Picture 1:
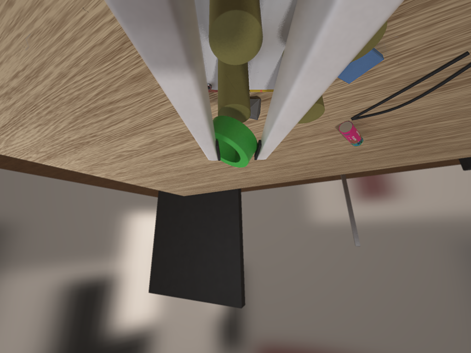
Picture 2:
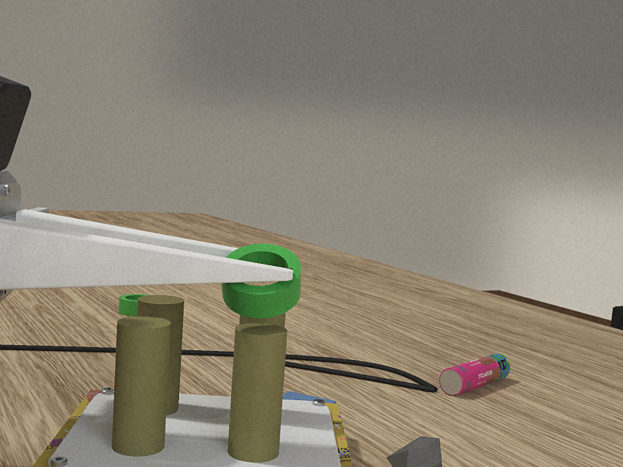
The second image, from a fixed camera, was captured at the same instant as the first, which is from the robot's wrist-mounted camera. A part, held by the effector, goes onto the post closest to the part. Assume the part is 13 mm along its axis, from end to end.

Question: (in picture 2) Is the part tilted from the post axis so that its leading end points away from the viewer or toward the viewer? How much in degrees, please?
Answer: 30° away
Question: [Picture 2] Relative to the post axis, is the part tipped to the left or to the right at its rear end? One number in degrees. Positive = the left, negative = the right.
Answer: +5
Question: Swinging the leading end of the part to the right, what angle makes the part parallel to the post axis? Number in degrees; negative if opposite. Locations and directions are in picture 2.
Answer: -5
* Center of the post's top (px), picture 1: (234, 115)
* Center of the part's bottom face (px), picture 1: (234, 135)
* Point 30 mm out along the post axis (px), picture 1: (235, 156)
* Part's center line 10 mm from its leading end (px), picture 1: (226, 147)
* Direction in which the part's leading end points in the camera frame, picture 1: [0.48, -0.81, 0.34]
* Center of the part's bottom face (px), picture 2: (261, 291)
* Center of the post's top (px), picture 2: (261, 329)
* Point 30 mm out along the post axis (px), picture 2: (265, 259)
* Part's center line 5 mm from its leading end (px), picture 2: (261, 282)
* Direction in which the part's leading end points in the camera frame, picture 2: [-0.01, 0.80, 0.60]
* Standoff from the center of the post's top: 16.0 mm
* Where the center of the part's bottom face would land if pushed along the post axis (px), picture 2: (259, 329)
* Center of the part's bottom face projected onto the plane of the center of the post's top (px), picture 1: (233, 114)
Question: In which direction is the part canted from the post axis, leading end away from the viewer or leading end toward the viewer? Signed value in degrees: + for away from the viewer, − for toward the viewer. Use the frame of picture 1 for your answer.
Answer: +6
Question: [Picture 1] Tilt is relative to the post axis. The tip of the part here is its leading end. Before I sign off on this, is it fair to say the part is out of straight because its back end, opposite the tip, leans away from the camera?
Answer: No
